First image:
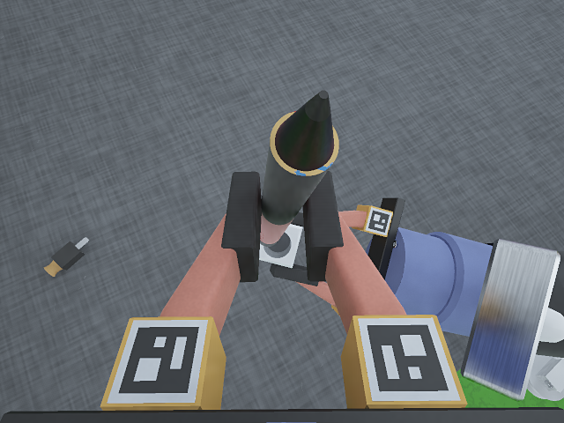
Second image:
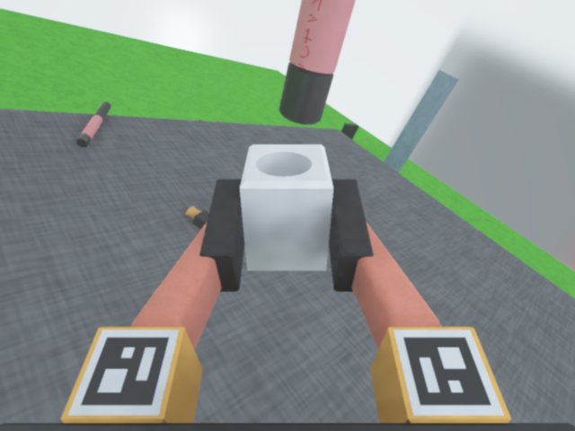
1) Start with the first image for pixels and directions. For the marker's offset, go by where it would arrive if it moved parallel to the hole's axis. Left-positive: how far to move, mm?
-5.1 mm
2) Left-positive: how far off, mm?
5.1 mm
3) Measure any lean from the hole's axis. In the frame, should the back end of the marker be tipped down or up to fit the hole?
down
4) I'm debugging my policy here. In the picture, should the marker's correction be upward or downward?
Downward
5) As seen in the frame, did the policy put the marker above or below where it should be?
Above
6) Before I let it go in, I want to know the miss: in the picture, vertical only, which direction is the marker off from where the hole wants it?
Up
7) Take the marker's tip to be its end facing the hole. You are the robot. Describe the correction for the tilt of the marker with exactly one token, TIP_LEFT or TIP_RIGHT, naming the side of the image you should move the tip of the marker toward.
TIP_RIGHT
